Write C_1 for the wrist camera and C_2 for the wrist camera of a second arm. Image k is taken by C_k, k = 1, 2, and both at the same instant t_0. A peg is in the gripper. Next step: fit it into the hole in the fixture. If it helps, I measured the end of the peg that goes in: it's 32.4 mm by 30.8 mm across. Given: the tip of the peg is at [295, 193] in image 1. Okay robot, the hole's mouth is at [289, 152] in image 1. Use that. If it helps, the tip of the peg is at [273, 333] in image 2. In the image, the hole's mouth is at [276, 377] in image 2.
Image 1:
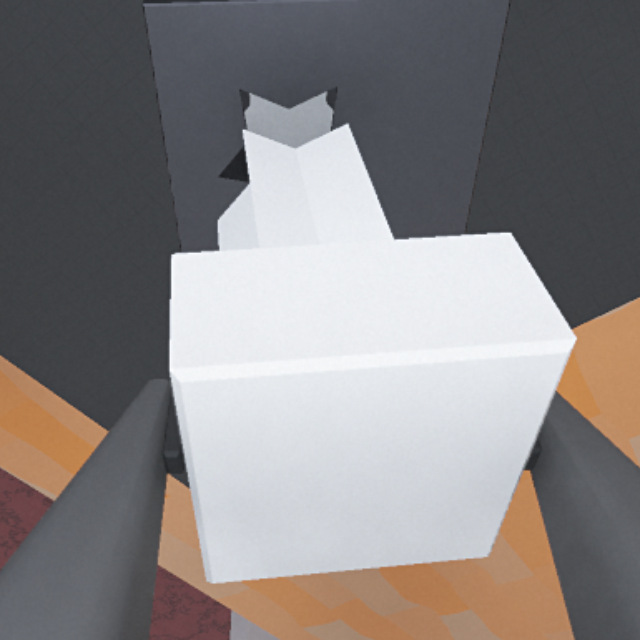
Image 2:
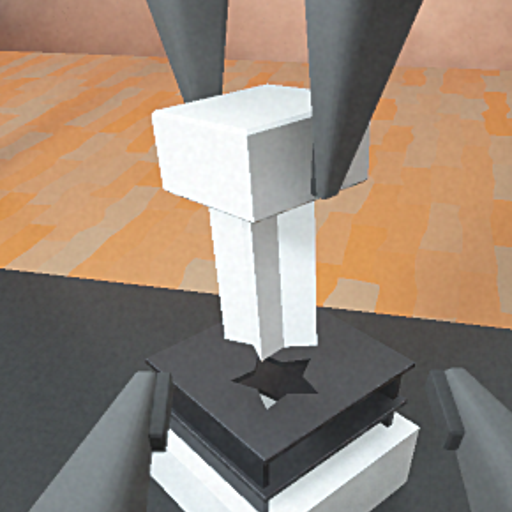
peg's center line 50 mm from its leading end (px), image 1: [333, 357]
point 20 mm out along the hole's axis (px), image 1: [291, 197]
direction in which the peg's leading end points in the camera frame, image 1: [-0.10, -0.71, 0.69]
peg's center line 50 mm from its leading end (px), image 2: [264, 191]
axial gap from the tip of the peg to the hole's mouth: 20.3 mm
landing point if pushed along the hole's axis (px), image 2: [273, 378]
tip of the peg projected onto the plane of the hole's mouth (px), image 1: [293, 147]
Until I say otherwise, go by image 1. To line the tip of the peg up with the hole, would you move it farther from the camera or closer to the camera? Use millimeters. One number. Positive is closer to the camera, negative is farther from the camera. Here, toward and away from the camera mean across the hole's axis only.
-1.1
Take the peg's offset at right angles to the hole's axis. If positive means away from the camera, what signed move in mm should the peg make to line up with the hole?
+1.1 mm
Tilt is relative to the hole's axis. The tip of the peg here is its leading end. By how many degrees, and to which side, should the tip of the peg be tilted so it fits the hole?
5° to the right
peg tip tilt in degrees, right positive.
-5
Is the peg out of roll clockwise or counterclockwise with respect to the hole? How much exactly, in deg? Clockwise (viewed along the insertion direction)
clockwise, 1°
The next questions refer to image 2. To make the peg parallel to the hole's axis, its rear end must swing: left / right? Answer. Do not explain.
right
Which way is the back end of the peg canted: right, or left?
It's canted left.
